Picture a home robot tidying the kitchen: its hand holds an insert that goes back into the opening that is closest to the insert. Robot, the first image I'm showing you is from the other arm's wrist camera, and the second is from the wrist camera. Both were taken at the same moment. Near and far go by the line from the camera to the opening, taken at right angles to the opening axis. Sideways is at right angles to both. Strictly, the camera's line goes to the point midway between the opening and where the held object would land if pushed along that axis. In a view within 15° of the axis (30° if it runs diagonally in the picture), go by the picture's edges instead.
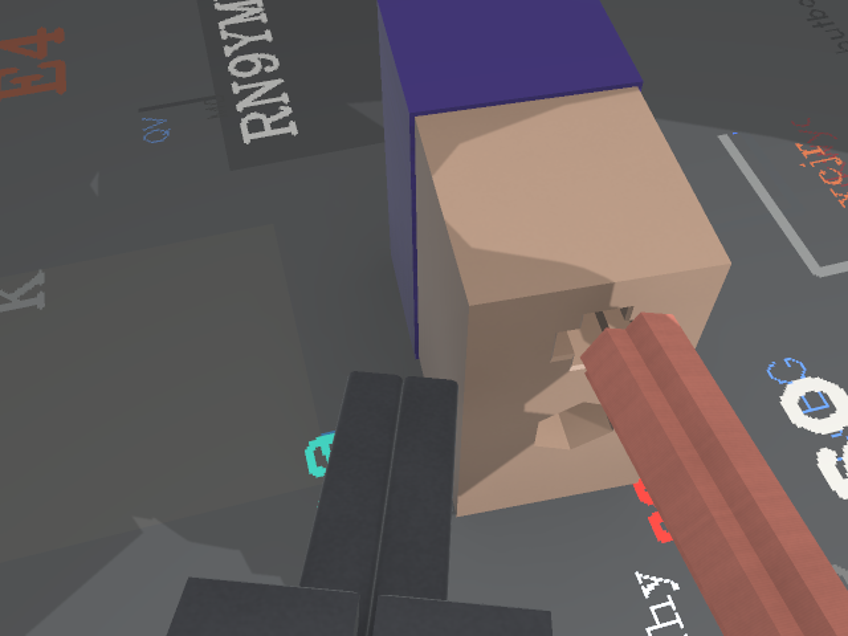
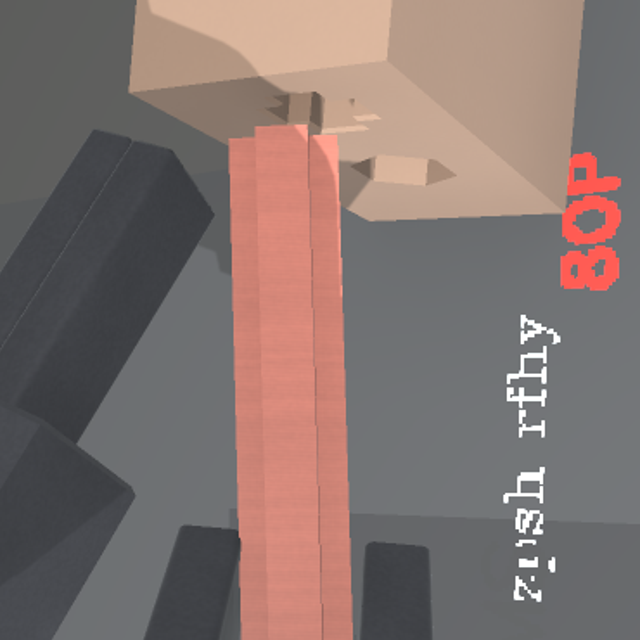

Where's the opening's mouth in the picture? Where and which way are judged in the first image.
(600, 339)

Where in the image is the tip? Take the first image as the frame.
(627, 344)

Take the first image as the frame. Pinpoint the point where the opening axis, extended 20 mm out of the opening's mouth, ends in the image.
(640, 443)

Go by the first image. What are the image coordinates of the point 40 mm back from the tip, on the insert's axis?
(768, 586)

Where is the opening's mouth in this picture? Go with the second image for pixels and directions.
(318, 114)

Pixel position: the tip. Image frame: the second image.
(284, 145)

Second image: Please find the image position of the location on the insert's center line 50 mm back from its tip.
(294, 503)

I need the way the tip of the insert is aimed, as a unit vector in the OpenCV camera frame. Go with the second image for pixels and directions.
[-0.03, -1.00, 0.05]

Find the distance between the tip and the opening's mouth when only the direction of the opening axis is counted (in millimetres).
7 mm

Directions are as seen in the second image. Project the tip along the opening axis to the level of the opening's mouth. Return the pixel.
(289, 92)

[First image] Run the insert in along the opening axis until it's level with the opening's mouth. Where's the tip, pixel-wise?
(612, 306)

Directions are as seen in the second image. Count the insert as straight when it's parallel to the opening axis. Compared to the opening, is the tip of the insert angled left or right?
Left.

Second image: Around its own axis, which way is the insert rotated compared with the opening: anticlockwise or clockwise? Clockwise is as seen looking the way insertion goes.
clockwise

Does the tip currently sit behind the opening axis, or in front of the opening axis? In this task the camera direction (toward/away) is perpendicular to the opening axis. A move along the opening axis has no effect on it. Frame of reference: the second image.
in front

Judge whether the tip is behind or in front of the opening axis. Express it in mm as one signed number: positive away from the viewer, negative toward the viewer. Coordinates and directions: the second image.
-8

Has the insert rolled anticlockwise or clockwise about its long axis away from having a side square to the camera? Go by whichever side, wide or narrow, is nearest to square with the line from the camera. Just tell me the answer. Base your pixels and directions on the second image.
anticlockwise

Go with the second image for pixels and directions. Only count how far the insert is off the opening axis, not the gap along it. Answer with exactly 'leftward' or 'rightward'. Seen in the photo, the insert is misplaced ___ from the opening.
leftward

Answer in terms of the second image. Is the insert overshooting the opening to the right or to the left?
left

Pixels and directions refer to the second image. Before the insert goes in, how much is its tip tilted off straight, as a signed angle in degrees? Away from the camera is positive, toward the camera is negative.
+3.8°

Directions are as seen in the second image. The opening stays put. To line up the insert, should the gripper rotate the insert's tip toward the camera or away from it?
Rotate the tip 3.8° toward the camera.

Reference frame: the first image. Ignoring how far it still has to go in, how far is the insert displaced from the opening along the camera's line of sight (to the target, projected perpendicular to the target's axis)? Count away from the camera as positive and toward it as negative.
-8 mm

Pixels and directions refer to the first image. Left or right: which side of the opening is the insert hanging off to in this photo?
right

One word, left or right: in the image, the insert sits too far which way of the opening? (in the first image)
right
